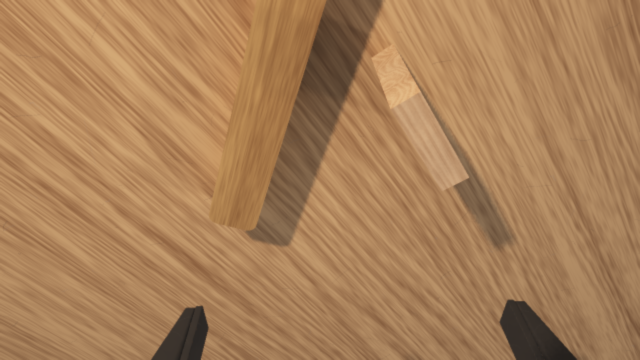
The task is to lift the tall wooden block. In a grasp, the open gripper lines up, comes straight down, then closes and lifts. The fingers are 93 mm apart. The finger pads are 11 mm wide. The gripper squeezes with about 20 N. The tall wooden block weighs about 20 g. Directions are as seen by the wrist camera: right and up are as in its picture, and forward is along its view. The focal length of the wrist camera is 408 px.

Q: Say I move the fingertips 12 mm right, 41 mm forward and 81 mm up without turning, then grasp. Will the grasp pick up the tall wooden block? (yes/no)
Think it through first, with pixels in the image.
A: Open fingertips: [263, 87] and [487, 83]
Their height above the table: 37 mm
Way in: clear.
The fingers overlap it by 24 mm from their tips.
They only catch its edge, so the first finger pushes it aside.
Answer: no
